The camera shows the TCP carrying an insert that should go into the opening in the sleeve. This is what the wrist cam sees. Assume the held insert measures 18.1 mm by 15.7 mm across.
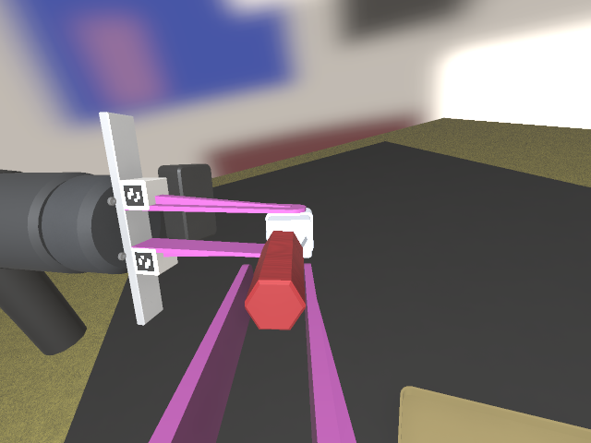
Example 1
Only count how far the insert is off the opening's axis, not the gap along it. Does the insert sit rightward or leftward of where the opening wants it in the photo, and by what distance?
Leftward, 2.5 mm

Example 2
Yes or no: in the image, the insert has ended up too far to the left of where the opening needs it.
Yes

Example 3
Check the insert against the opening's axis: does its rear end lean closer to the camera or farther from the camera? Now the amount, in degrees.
farther, 0.5°

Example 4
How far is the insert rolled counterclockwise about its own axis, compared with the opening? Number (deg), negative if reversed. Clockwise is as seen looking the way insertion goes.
-2.3
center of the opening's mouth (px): [289, 239]
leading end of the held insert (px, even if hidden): [283, 246]
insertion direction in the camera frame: [0.00, -0.24, 0.97]
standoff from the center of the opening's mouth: 11.1 mm
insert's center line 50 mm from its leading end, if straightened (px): [274, 305]
